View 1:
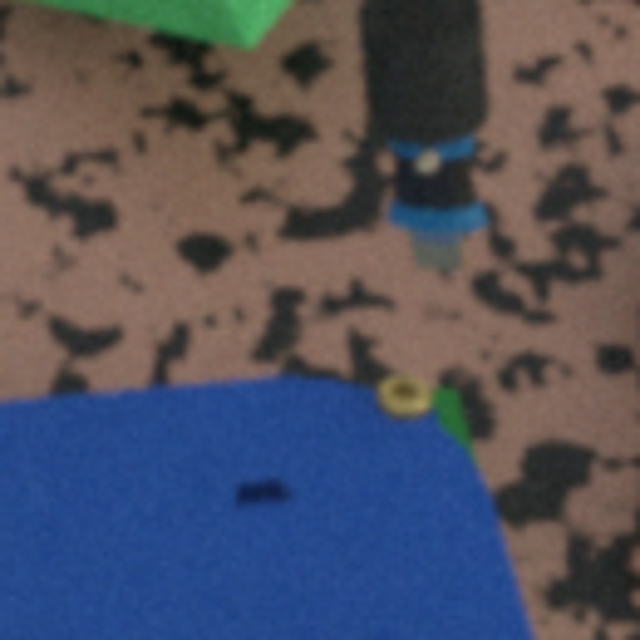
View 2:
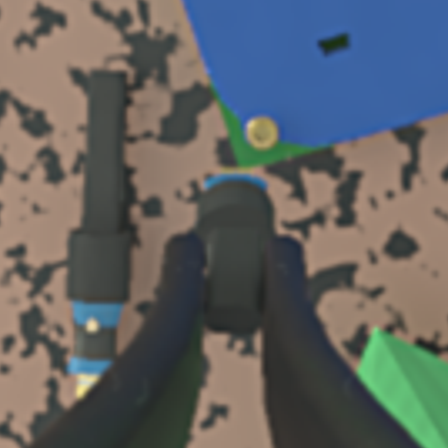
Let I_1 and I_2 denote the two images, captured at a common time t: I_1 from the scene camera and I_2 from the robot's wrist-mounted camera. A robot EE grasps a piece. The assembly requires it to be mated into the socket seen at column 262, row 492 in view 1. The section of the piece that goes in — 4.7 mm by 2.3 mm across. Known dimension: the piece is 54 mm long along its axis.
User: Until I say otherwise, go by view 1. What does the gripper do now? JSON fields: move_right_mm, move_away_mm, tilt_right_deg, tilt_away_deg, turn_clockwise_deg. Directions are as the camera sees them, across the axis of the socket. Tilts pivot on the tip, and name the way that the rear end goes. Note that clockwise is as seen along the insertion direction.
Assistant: {"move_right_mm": -14.8, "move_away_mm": -14.7, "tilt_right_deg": 6, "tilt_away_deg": 1, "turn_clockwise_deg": -20}
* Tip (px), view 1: (440, 260)
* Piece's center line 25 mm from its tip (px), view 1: (422, 38)
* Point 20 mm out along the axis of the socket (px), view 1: (266, 325)
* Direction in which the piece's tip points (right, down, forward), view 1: [0.15, 0.78, 0.60]
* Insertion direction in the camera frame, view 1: [0.03, 0.79, 0.61]
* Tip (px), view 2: (236, 176)
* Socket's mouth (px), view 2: (334, 44)
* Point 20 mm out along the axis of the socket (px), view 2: (327, 75)
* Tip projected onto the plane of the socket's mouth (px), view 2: (248, 145)
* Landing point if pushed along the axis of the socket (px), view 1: (431, 389)
